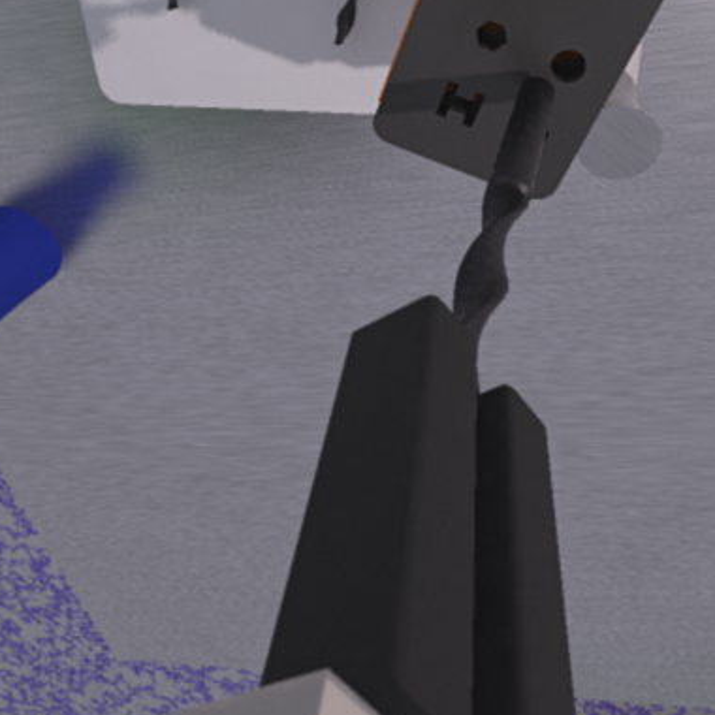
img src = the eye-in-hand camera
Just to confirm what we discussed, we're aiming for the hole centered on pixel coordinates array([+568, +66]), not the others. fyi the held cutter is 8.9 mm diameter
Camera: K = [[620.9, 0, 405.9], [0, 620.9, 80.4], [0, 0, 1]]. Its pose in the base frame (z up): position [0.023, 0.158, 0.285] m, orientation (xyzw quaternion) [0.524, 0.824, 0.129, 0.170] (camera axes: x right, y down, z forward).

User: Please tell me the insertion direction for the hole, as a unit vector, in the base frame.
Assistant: [0.00, 0.00, -1.00]
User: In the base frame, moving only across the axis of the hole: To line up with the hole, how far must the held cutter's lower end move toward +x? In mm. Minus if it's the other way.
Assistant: -8.2
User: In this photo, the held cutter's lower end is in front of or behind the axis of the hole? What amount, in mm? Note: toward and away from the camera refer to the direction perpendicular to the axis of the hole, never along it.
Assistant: Behind, 3.6 mm
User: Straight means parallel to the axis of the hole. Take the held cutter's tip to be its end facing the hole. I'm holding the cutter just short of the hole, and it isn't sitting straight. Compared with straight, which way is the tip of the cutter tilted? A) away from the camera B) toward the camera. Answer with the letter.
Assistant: B
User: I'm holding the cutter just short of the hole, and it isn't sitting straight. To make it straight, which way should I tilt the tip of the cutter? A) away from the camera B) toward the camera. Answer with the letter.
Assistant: A
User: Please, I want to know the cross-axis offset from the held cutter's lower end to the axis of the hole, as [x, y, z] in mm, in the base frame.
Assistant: [-8.2, 4.6, 0.0]
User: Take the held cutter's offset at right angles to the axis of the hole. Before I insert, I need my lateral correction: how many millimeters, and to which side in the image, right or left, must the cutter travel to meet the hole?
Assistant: 8.7 mm, right
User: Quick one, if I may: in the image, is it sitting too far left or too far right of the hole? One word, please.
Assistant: left
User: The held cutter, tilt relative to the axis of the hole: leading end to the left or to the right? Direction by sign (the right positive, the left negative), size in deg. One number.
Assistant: 11
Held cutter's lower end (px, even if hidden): (537, 90)
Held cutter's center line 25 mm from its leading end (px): (522, 142)
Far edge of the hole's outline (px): (571, 82)
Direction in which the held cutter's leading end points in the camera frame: [0.31, -0.45, 0.84]
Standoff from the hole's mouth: 3.7 mm
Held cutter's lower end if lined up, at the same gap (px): (569, 71)
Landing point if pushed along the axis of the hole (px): (537, 84)
